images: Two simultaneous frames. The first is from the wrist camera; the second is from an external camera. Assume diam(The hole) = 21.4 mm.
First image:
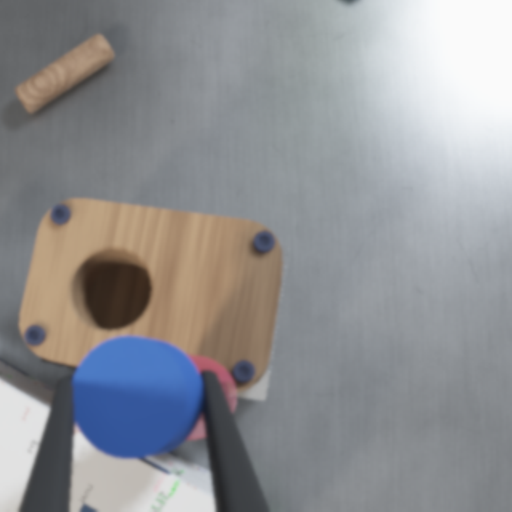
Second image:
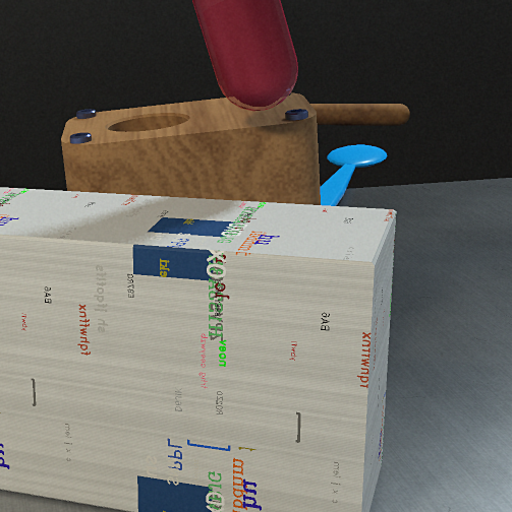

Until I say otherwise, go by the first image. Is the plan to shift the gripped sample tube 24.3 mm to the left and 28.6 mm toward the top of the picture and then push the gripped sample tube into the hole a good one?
Not yet. Swing the gripped sample tube's rear end 13.0° to the right, pivoting on its leading end. Then make that move, and slide it straight in.
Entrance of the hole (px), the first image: x=110, y=288
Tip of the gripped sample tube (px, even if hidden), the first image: x=206, y=397
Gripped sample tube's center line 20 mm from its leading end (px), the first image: x=178, y=397
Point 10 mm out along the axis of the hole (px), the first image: x=102, y=282
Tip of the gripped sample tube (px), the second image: x=267, y=107
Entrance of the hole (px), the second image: x=147, y=122
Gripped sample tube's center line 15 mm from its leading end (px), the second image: x=250, y=48
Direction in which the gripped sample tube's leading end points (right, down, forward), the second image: [0.35, 0.88, 0.32]
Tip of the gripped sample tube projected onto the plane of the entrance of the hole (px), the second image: x=269, y=127
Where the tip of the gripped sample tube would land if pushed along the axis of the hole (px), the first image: x=208, y=397
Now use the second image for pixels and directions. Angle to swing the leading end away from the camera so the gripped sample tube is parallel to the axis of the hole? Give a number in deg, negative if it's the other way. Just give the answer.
-3.7
